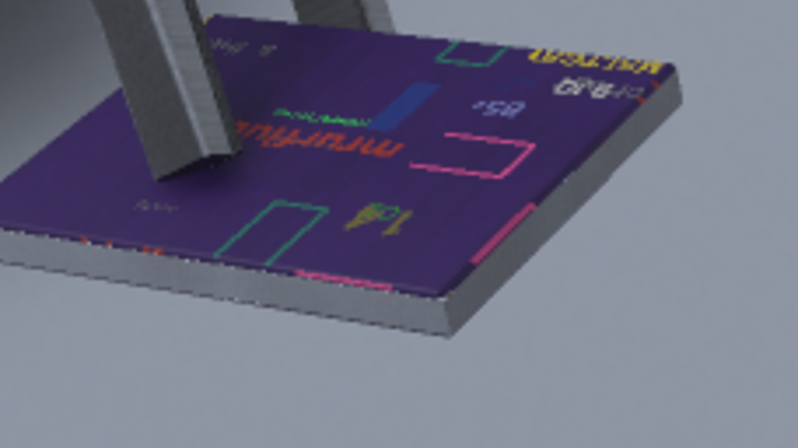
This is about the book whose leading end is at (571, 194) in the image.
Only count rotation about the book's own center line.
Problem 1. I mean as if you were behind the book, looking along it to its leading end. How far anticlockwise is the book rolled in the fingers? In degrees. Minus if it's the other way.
-29
